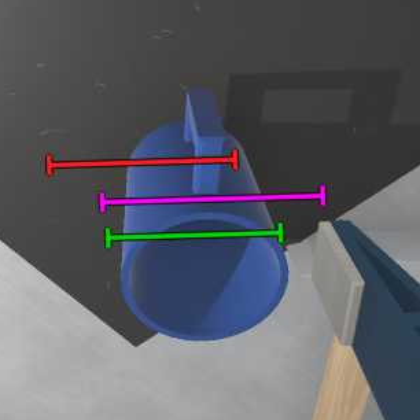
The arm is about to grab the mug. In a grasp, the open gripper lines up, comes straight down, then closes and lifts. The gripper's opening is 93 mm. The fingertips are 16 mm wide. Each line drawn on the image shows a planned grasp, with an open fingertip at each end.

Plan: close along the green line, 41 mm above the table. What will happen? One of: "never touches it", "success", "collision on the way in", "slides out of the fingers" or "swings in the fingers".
success
